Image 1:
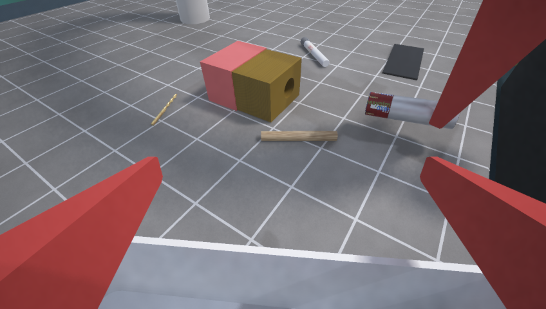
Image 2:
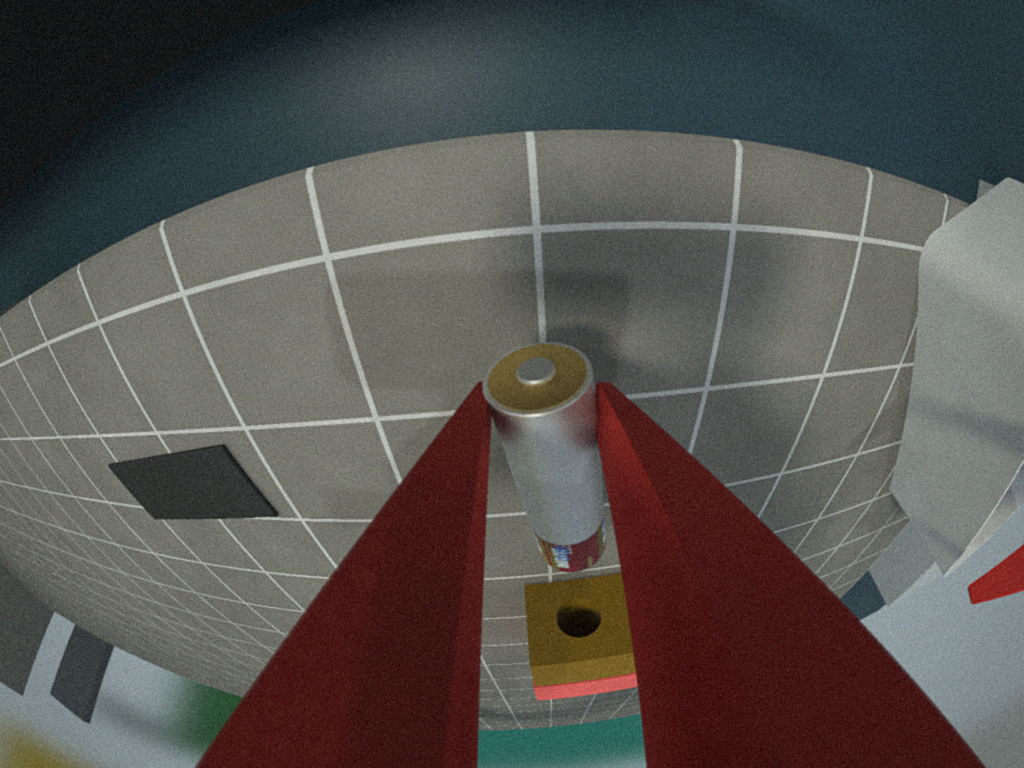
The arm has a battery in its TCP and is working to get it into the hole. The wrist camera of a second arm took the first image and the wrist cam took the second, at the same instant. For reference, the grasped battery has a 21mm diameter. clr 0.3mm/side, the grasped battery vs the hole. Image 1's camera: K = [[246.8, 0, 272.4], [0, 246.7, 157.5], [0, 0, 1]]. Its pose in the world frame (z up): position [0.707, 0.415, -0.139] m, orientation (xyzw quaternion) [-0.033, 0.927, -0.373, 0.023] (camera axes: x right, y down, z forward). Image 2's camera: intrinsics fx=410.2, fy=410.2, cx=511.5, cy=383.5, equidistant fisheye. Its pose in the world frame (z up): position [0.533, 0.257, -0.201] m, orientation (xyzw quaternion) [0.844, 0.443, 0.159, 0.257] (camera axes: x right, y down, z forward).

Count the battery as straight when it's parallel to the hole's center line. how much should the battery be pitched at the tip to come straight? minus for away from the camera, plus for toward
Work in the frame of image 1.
-2.4°

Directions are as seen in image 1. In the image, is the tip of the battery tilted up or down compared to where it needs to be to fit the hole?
down

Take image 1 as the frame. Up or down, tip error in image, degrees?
Down 7.8°
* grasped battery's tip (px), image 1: [367, 103]
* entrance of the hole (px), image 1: [289, 88]
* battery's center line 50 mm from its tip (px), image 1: [428, 112]
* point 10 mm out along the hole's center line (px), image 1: [297, 90]
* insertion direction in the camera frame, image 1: [-0.84, -0.37, 0.38]
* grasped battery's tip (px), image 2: [572, 542]
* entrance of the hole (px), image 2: [579, 617]
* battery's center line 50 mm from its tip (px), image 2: [551, 442]
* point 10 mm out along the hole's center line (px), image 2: [579, 609]
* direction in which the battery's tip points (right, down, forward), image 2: [0.21, 0.74, 0.64]
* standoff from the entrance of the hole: 80.6 mm
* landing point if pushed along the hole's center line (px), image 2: [570, 629]
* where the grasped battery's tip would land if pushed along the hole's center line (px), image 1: [291, 81]
